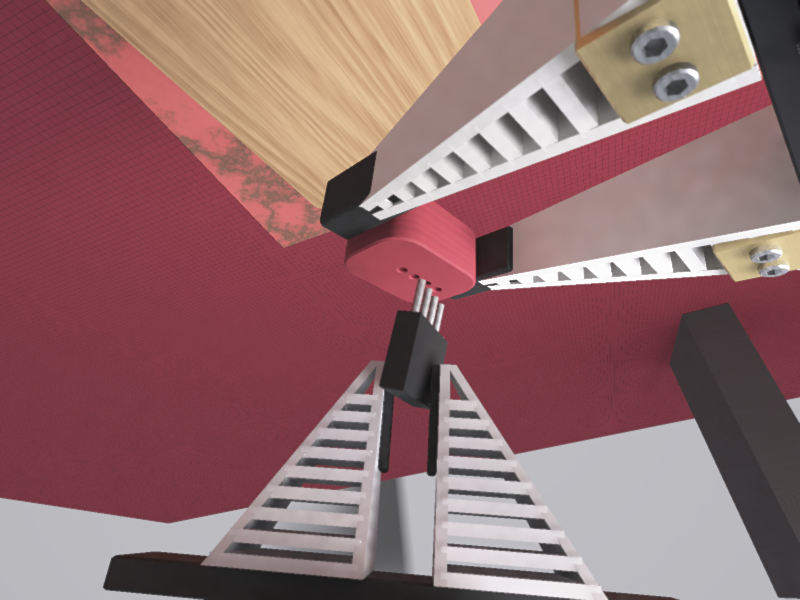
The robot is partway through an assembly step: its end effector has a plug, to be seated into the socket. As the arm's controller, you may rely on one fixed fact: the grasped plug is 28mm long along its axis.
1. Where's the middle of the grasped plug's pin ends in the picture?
[431, 293]

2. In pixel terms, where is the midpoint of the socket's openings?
[420, 280]

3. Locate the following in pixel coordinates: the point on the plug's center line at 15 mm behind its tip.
[419, 349]

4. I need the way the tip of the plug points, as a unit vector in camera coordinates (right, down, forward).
[0.23, -0.92, 0.33]

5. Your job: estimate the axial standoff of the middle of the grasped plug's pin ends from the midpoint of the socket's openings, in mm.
11.6

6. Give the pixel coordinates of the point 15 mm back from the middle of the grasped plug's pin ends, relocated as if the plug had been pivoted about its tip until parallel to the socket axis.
[429, 348]

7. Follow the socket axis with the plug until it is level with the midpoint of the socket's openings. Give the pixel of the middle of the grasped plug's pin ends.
[433, 254]

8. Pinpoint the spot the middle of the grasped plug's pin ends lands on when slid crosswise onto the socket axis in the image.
[417, 316]

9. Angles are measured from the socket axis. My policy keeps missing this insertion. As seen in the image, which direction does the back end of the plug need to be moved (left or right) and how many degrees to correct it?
Right, 9 degrees

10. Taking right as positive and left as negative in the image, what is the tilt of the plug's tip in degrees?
9°

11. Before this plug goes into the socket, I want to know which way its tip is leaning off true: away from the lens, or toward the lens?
Toward the lens

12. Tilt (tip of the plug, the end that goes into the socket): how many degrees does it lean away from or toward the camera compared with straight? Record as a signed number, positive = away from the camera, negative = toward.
-5°

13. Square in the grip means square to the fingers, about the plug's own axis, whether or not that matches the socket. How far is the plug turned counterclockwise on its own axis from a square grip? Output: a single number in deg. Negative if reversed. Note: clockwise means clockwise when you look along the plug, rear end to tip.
+19

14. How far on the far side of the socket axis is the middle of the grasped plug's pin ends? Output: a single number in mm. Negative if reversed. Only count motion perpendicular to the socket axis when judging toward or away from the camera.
-15.1

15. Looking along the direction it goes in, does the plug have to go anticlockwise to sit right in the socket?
Yes
